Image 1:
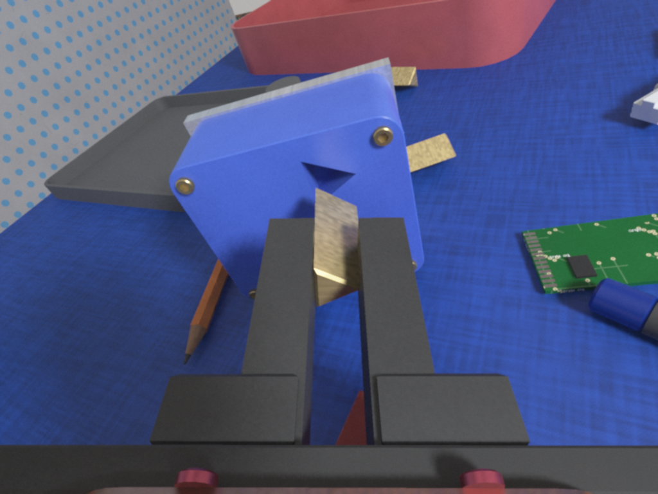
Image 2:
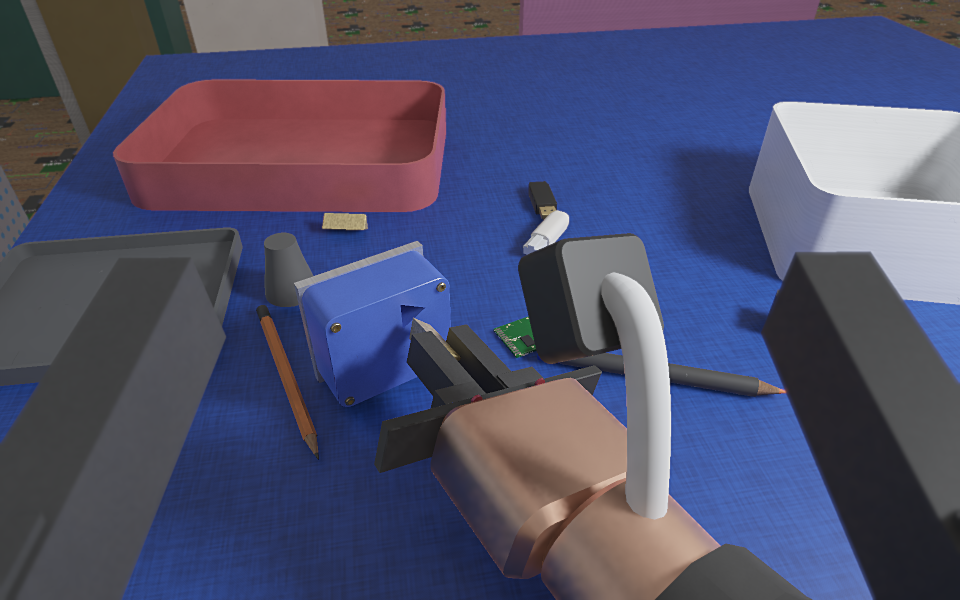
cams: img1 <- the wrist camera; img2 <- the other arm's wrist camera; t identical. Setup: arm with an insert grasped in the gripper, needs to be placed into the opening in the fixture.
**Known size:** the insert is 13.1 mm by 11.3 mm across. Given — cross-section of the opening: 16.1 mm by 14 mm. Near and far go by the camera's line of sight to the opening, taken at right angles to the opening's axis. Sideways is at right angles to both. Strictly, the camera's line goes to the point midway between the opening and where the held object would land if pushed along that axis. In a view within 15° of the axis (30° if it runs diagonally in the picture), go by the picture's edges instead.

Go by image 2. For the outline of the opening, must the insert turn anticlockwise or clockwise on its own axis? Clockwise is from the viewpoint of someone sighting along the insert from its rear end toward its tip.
anticlockwise
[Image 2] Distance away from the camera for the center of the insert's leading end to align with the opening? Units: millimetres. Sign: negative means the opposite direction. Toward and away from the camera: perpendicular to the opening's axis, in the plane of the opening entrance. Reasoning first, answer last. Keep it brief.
Image 2: tip at [416, 326], opening at [409, 313]
Image 1: tip at [329, 205], opening at [324, 181]
Let g be the gap along the axis, d the offset away from image 2's camera, and s the offset to the right in image 2
s ≈ -1.6 mm
In image 2 it looks 7.2 mm out along the axis: 0.72 g + 0.7 d = 7.2
In image 1 it looks 1.6 mm across the axis (right is positive): 0.7 d + 0.72 s = 1.6
Solving: g = 6.2 mm, d = 3.9 mm
Answer: -3.9
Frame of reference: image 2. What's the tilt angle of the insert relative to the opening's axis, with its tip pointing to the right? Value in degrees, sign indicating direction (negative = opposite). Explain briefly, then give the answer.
Tip at [416, 326]
10 mm back along its center line: [426, 336]
If it were straight, that would be at [426, 337]
The difference has a component of 0.7 px to the right
At about 2.0 px/mm, that's 0.7 / 2.0 = 0.4 mm
Its rear end leans asin(0.4 / 10) = 2° that way, so its tip points to the left
Answer: -2
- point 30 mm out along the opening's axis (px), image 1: [323, 254]
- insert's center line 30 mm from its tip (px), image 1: [331, 283]
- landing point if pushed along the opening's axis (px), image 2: [410, 319]
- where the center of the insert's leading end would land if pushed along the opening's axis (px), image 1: [329, 192]
